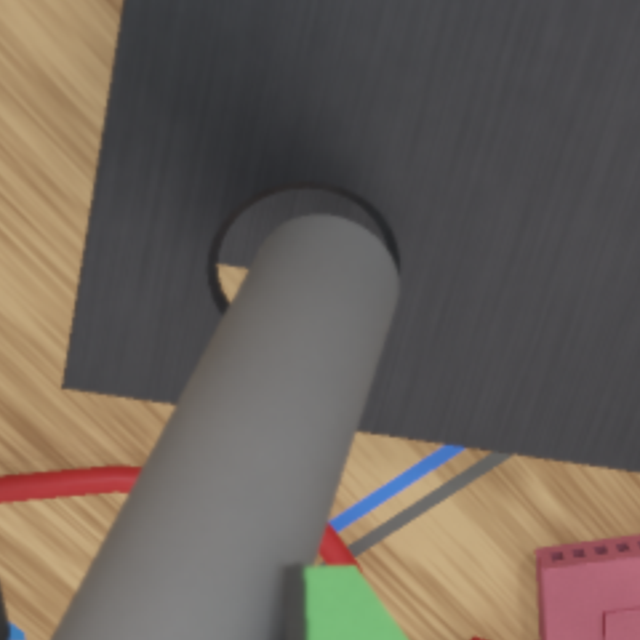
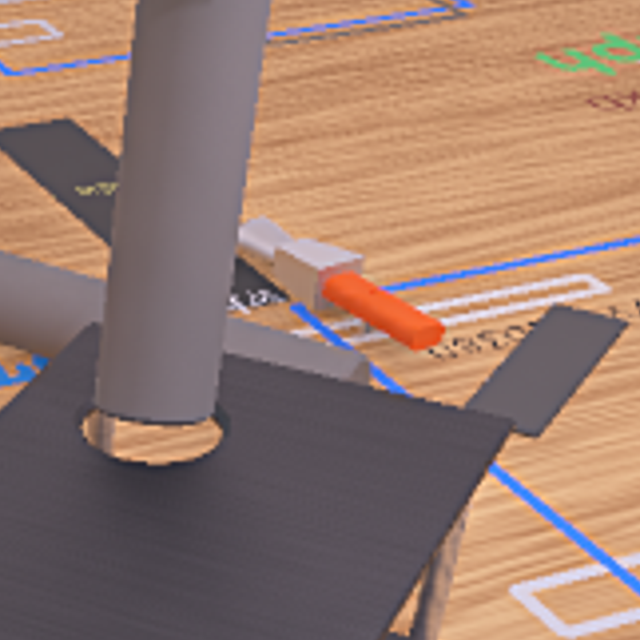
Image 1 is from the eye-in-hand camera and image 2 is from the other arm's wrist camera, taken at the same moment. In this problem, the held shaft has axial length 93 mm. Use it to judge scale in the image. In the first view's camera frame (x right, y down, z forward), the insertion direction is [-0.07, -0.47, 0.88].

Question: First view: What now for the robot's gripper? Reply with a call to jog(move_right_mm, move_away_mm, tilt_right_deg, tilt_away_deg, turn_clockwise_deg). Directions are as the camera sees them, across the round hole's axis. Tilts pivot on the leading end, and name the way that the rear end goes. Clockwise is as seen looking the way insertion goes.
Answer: jog(-2.9, 0.0, 16, 2, 0)
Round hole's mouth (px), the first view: (303, 269)
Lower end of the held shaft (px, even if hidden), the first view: (327, 277)
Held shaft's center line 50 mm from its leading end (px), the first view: (224, 523)
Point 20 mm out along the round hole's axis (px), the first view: (314, 350)
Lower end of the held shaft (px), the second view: (152, 413)
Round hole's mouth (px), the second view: (152, 422)
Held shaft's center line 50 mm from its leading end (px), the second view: (197, 51)
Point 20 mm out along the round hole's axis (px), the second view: (163, 299)
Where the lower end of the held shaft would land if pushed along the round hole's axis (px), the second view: (151, 431)
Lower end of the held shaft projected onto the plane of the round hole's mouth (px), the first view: (325, 266)
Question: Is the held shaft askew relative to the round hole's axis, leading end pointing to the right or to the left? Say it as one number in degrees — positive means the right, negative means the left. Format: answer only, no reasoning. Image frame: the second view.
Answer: -2
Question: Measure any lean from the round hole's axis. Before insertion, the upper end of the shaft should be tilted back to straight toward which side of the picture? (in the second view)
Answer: Left
